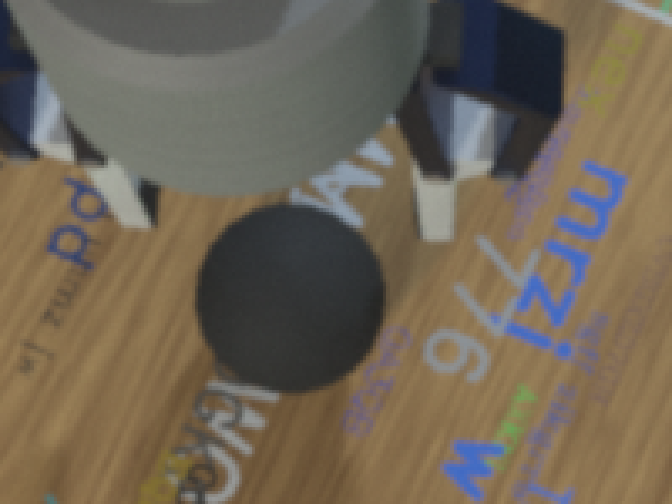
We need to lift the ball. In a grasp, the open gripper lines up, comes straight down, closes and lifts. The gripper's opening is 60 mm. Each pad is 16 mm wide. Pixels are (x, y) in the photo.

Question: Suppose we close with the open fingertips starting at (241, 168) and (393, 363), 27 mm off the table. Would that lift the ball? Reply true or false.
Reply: true
